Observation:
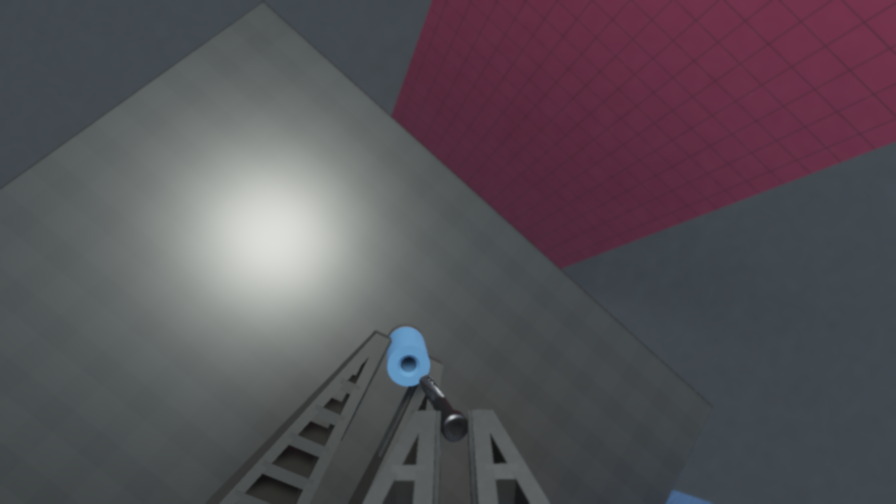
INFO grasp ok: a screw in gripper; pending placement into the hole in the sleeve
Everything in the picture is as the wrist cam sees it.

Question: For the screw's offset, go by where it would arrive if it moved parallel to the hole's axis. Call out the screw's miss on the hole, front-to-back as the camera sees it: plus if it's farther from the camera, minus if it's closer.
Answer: +2 mm
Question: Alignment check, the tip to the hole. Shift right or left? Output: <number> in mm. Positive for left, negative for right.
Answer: 4
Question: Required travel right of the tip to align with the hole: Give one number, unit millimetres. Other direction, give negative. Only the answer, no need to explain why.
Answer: -4
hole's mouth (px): [408, 365]
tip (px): [425, 381]
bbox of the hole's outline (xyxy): [400, 358, 416, 373]
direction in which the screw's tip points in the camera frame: [-0.28, -0.11, 0.95]
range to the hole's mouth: 14.4 cm
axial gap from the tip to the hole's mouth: 9 mm
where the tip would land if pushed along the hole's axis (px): [422, 368]
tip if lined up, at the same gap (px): [410, 378]
